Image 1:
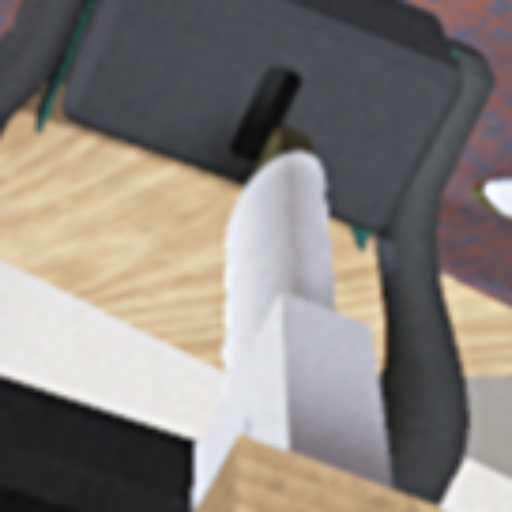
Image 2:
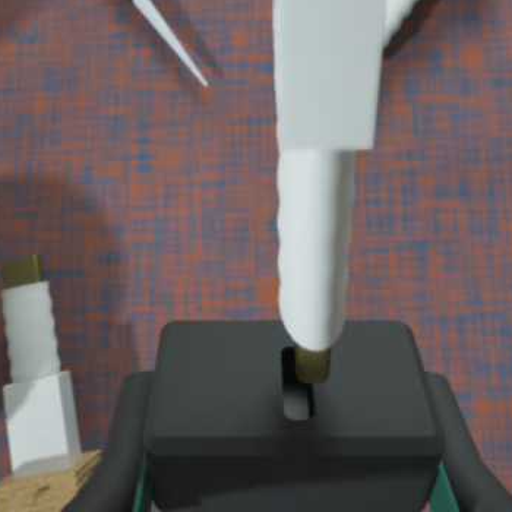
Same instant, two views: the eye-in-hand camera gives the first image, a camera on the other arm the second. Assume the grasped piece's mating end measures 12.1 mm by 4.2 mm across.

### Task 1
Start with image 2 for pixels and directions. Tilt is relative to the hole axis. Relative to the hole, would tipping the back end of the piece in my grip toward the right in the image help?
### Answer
Yes
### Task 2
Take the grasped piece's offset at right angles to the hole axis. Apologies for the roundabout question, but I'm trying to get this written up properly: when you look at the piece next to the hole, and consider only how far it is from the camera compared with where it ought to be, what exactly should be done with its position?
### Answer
Move it farther from the camera
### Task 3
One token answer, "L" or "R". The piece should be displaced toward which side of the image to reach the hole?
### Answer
L
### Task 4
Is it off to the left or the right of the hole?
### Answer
right
